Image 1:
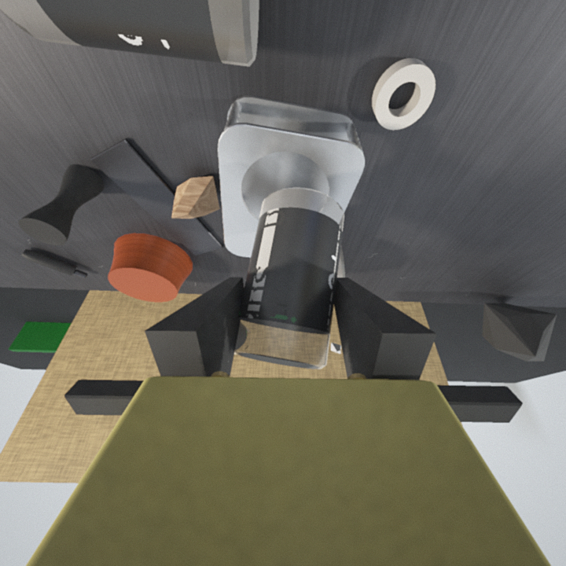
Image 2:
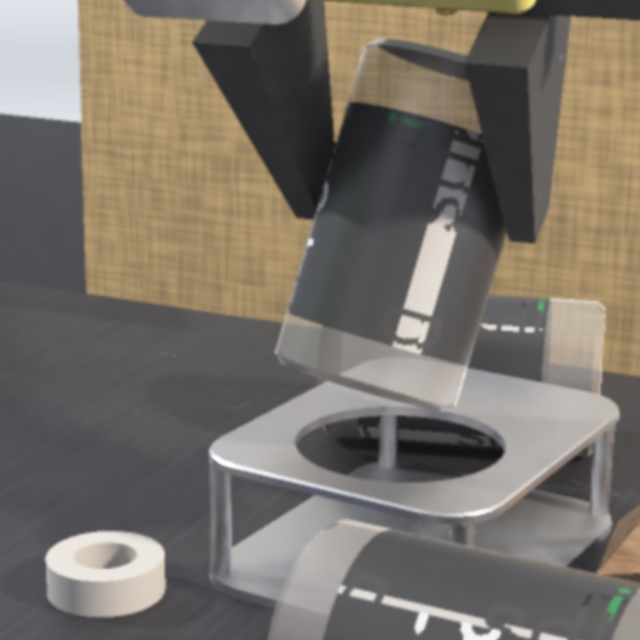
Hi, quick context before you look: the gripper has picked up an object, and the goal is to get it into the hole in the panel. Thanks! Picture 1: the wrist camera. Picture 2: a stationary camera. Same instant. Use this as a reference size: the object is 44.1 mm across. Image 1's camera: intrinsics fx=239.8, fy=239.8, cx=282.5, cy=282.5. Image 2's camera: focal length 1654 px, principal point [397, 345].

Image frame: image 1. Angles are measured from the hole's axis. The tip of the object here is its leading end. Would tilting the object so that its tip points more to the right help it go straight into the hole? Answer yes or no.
no

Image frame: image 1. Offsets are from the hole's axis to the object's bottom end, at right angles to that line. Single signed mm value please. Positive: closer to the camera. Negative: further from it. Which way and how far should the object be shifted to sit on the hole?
1.2

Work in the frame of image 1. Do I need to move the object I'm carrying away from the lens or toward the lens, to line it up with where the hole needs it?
I need to move it toward the lens.

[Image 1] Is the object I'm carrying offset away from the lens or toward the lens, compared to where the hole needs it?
It's offset away from the lens.

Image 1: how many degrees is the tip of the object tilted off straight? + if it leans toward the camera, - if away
+19°

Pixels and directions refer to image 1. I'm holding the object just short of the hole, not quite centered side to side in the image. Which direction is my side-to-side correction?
Leftward.

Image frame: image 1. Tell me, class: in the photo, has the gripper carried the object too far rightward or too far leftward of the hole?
It has carried it too far rightward.

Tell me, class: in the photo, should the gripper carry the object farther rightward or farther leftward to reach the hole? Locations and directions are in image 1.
It should carry it farther leftward.
